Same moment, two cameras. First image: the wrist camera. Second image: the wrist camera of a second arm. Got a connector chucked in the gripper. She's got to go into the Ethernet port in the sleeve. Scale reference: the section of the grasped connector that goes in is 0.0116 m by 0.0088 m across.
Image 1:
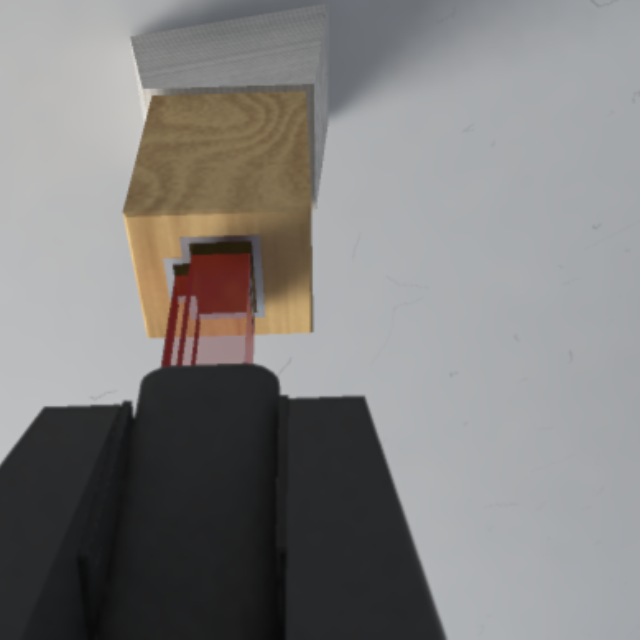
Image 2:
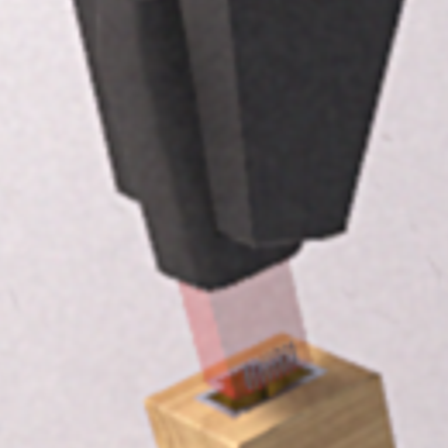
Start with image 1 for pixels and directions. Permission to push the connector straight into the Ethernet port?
Yes. It's lined up and straight, so push it straight in.
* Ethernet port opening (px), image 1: [224, 278]
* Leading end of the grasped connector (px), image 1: [224, 287]
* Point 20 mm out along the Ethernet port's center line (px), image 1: [210, 442]
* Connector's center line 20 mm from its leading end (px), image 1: [210, 456]
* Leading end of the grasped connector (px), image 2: [259, 374]
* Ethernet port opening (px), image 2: [260, 384]
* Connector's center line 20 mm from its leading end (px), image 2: [221, 222]
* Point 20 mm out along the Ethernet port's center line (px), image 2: [223, 233]
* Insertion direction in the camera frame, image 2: [0.14, 0.82, 0.55]
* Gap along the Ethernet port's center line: 1 mm
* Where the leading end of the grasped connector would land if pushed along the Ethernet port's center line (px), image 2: [262, 384]
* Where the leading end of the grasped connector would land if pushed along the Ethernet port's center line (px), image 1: [225, 277]
